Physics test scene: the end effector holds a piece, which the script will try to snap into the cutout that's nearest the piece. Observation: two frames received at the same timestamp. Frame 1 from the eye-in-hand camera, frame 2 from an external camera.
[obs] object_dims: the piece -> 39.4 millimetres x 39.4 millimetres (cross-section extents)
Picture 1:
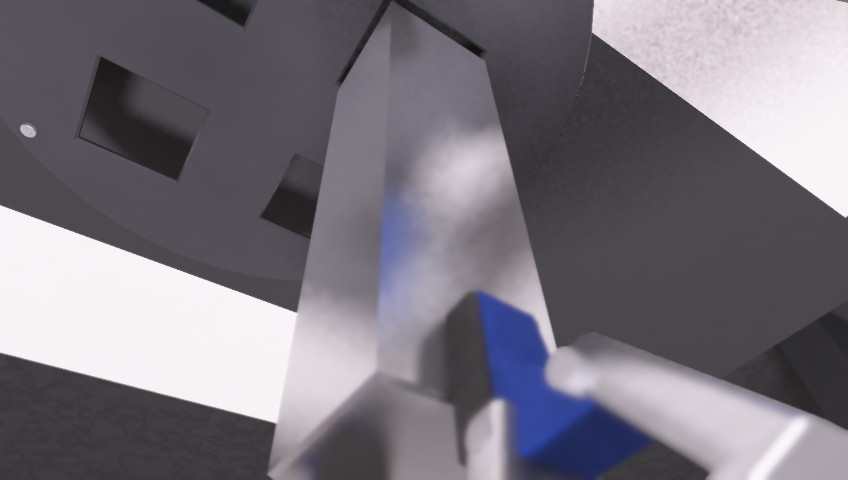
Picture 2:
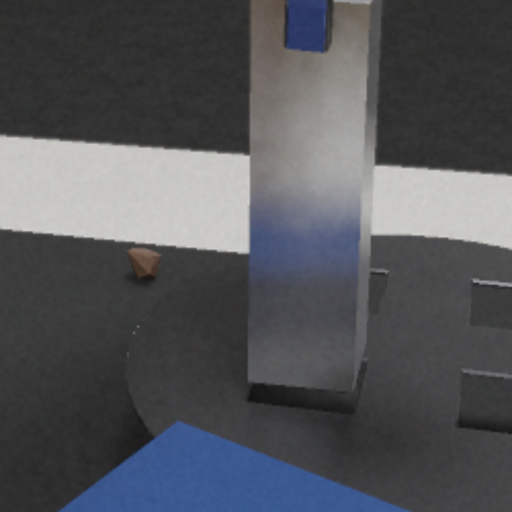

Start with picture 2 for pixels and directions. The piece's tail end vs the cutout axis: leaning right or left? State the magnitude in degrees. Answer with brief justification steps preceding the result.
Tip at (308,364)
50 mm back along its center line: (312,243)
If it were straight, that would be at (314,246)
The difference has a component of 2.3 px left
At about 2.73 px/mm, that's 2.3 / 2.73 = 0.8 mm
Its tail end leans asin(0.8 / 50) = 1° that way, so its tip points right
Answer: 1 deg left
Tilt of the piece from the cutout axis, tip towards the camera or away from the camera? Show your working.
Tip at (308,364)
50 mm back along its center line: (312,243)
If it were straight, that would be at (314,246)
The difference has a component of 2.7 px away from the camera
At about 1.19 px/mm, that's 2.7 / 1.19 = 2.3 mm
Its tail end leans asin(2.3 / 50) = 3° that way, so its tip points towards the camera
Answer: towards
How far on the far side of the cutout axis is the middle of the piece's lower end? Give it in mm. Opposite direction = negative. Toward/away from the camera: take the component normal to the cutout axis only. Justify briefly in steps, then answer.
Picture 2: tip at (308,364), cutout at (307,379)
Picture 1: tip at (410,75), cutout at (410,67)
Let g be the gap along the axis, d the offset away from picture 2's camera, and s the offset to the right in picture 2
s ≈ 0.0 mm
In picture 2 it looks 5.5 mm out along the axis: 0.85 g + 0.52 d = 5.5
In picture 1 it looks 2.6 mm out along the axis: 0.39 g + 0.83 d - 0.41 s = 2.6
Solving: g = 6.4 mm, d = 0.1 mm
Answer: +0.1
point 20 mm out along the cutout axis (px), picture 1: (410,90)
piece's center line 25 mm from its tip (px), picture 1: (410,109)
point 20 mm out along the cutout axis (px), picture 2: (309,333)
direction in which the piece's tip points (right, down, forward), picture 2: [-0.03, 0.92, 0.39]
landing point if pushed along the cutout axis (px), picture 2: (307,378)
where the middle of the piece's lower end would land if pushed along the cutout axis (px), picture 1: (409,68)
